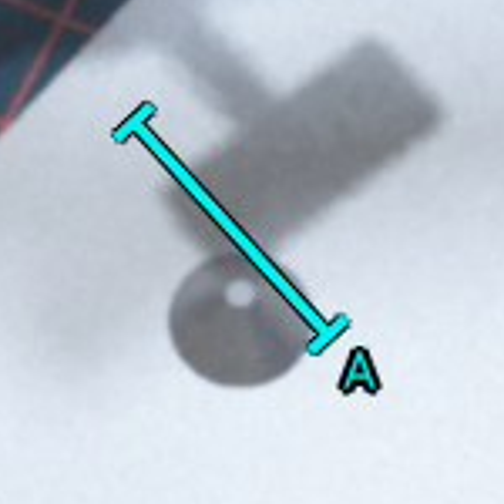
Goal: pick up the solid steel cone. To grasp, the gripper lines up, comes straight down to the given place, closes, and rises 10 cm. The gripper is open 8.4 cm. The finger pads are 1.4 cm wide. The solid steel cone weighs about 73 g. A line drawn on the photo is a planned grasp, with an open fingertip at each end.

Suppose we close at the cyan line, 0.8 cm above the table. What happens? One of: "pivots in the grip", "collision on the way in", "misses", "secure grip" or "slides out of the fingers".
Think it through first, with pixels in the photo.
Open fingertips: (134, 122) and (328, 334)
Way in: clear.
The fingers overlap it by 0.7 cm from their tips.
They meet a corner or a slope.
That's too steep for friction to hold.
Answer: slides out of the fingers
